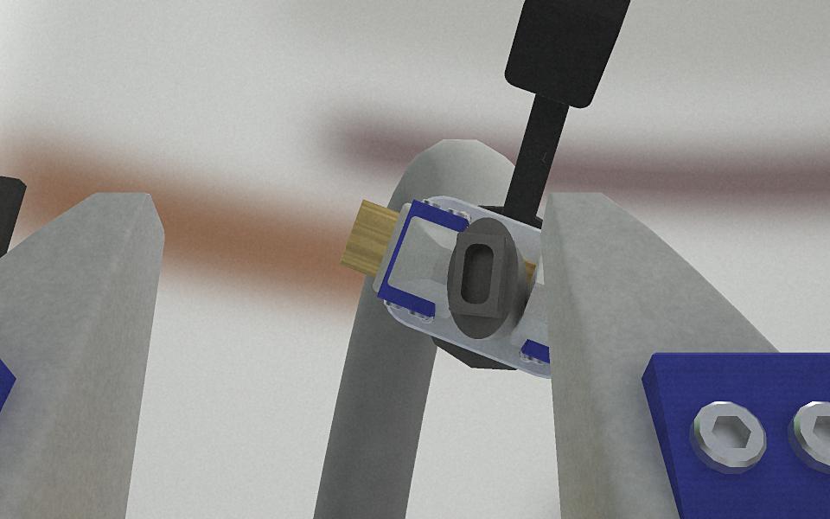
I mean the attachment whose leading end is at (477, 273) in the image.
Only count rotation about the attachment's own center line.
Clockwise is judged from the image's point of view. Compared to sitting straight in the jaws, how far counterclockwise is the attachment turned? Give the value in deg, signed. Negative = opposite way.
15
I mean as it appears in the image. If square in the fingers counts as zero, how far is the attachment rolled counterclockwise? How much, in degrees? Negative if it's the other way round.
15
